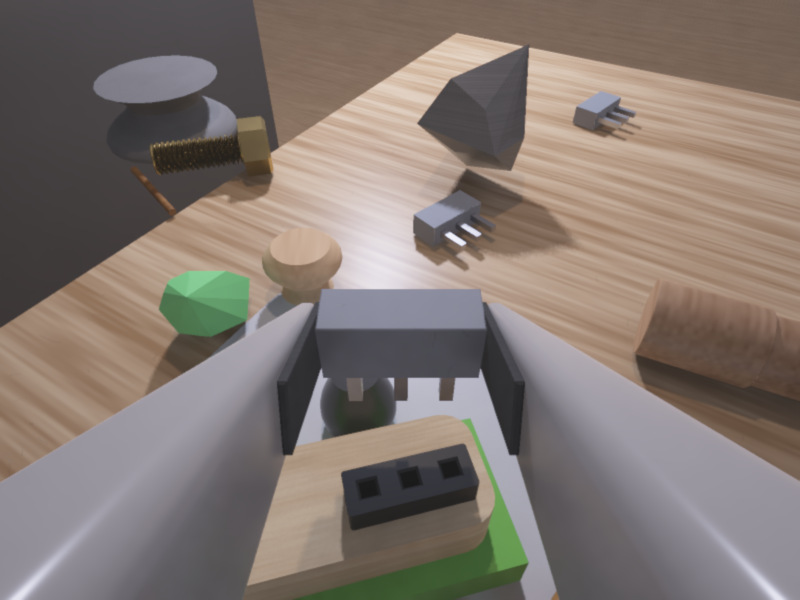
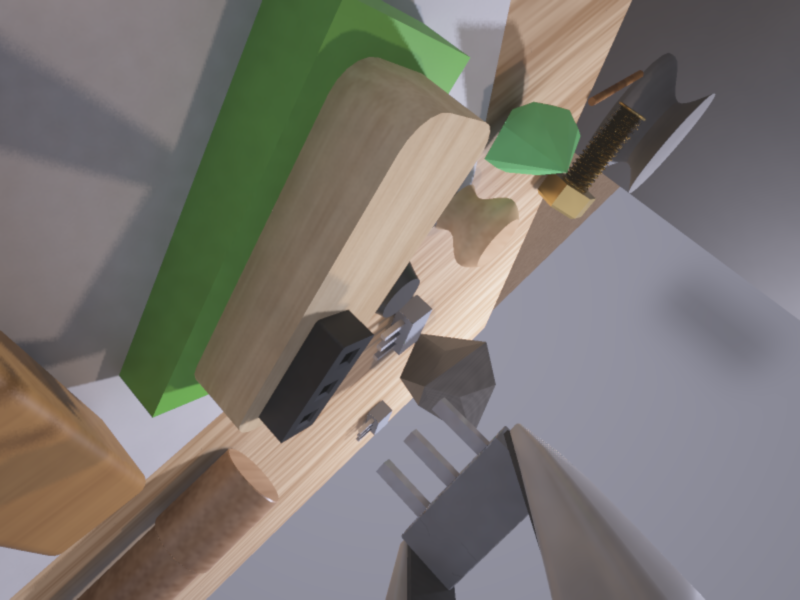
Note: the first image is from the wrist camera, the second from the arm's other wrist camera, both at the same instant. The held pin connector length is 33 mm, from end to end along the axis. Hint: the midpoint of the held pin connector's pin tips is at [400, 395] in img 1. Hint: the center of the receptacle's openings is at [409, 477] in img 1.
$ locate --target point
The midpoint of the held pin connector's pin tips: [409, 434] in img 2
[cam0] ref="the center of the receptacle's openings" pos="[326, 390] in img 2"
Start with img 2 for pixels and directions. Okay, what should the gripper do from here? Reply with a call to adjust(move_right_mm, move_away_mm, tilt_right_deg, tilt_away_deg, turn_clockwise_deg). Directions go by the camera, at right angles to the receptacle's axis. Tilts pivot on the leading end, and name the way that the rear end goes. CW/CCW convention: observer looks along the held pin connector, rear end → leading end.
adjust(-7.7, -10.0, 0, 0, -14)
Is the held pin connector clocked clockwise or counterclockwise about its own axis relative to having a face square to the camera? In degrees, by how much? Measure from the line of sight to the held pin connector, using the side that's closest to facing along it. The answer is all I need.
24 degrees counterclockwise
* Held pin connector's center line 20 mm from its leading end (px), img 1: [400, 347]
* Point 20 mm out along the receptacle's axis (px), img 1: [410, 440]
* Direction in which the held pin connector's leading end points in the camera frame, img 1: [0.00, 0.71, 0.71]
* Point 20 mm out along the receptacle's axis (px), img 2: [379, 447]
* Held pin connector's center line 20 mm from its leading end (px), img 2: [464, 491]
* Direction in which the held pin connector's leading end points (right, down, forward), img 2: [-0.70, -0.66, 0.27]
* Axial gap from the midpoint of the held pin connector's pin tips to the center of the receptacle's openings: 22.1 mm
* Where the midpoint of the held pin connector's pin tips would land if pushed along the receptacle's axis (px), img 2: [353, 376]
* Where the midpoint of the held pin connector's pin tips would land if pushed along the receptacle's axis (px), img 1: [400, 438]
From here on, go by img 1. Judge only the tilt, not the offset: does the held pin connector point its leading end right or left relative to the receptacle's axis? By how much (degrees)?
0 degrees
